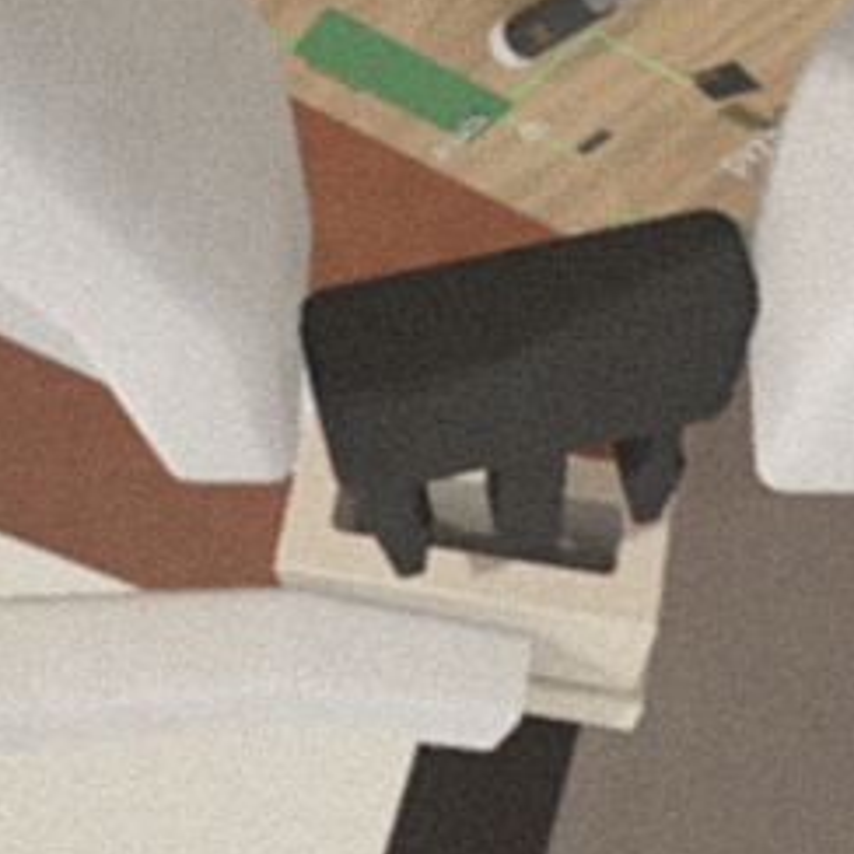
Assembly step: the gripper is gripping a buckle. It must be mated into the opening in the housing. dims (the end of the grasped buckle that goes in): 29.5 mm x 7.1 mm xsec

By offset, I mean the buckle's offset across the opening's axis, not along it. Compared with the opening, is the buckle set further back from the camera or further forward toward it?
Further forward
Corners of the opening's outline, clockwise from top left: (343, 459), (627, 505), (617, 578), (328, 530)
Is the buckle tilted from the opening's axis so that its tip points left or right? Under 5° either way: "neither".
neither
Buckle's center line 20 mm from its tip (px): (524, 443)
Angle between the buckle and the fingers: 2°
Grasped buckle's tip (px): (522, 516)
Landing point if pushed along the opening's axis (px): (519, 545)
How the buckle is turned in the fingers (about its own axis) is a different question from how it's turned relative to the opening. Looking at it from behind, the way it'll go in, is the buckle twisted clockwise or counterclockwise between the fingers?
counterclockwise
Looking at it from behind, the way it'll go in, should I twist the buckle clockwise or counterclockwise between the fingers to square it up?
clockwise
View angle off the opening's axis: 18°
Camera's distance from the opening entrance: 17.5 cm
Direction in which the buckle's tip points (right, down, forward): [0.02, 0.43, 0.90]
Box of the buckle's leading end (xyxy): [382, 454, 662, 580]
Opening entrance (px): (478, 517)
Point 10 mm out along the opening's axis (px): (478, 487)
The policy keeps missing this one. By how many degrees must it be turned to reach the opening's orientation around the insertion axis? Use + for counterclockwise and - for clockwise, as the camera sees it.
-23°
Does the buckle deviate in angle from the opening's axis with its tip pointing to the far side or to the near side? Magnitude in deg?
1° to the near side
